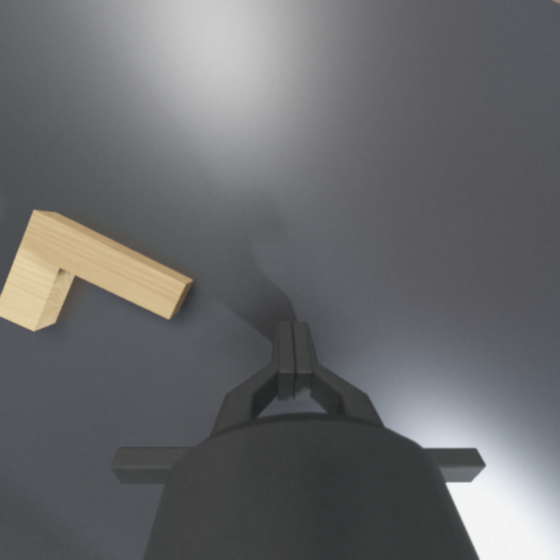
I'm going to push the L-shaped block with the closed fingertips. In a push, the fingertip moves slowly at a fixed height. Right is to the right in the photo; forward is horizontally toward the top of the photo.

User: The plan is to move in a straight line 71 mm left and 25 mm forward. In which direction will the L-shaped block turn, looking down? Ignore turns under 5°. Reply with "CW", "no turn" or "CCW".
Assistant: no turn

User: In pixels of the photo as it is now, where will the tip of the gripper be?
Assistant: (145, 288)

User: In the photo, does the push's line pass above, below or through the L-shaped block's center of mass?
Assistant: Through it
